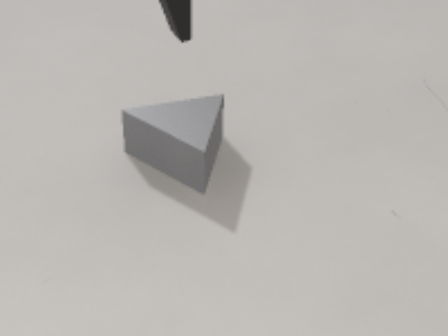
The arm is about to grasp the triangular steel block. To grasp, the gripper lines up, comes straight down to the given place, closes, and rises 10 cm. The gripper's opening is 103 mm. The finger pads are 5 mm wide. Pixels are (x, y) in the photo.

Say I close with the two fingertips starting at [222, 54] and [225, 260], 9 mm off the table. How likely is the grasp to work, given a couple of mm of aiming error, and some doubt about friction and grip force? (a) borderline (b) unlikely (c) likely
a
